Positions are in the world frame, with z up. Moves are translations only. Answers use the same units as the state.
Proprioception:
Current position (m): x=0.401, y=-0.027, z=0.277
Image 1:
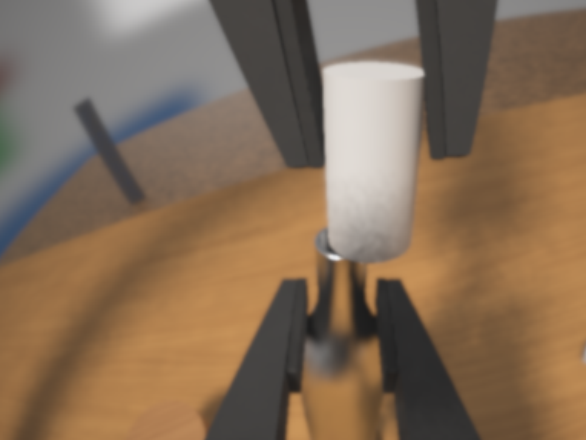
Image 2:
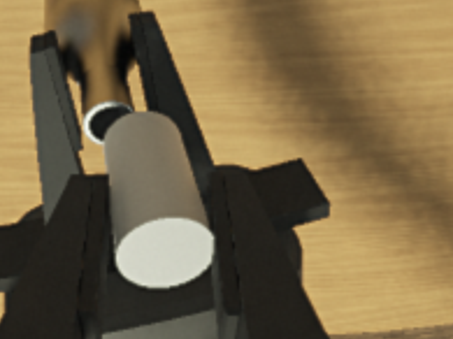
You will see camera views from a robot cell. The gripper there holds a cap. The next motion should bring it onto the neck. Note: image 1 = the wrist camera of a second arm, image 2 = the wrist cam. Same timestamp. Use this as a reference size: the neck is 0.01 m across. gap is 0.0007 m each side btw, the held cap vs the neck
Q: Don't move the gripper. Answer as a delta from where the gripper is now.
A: x=0.000, y=0.000, z=0.000
